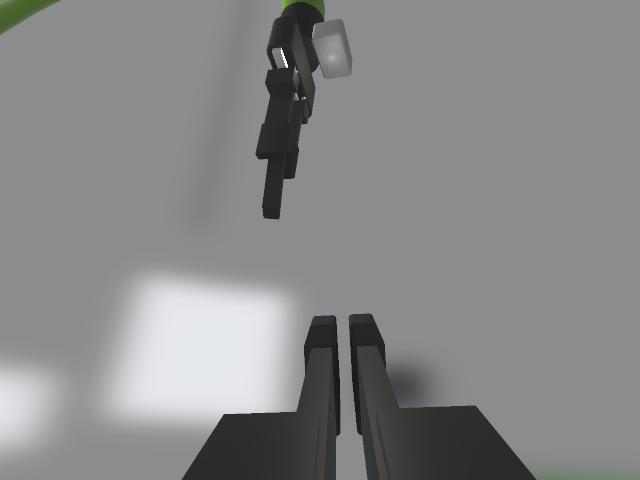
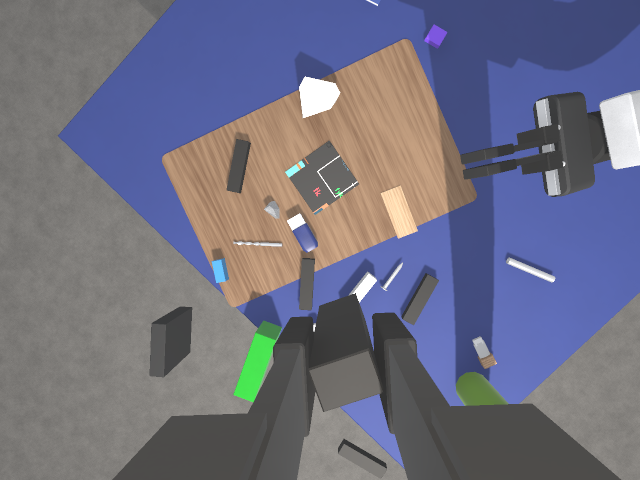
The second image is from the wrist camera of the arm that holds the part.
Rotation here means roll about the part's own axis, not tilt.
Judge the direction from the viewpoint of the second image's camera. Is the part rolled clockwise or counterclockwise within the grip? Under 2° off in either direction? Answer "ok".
counterclockwise
